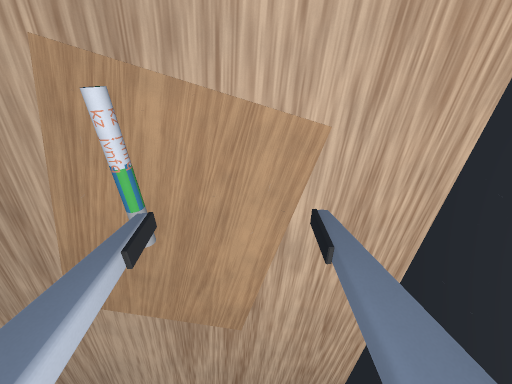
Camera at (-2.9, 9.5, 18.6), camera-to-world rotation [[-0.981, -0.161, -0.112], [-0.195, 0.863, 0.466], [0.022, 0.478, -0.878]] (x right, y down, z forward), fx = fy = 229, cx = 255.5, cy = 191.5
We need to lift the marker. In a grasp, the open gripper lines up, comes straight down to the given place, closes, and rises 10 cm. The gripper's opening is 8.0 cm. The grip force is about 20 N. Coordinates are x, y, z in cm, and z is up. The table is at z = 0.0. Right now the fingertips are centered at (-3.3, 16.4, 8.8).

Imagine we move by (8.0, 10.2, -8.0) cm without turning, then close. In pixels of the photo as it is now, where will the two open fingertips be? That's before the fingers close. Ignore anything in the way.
(102, 243) and (183, 241)

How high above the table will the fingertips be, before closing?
0.8 cm

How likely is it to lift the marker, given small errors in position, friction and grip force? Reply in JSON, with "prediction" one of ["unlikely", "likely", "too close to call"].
{"prediction": "likely"}
